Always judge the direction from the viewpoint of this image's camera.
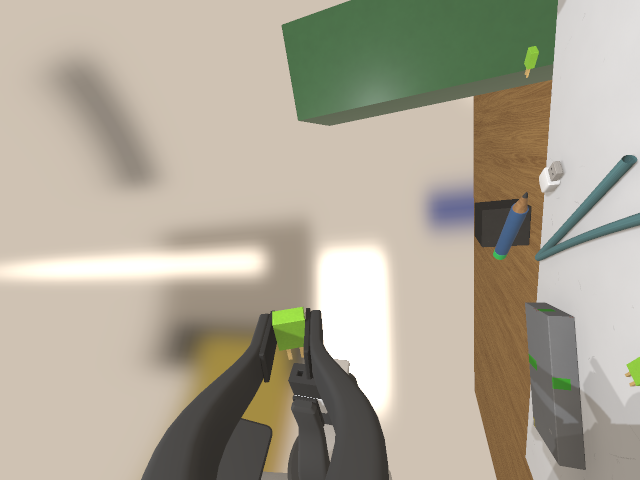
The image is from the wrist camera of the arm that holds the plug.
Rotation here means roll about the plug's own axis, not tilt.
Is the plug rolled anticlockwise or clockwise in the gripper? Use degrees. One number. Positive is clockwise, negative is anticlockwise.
-7
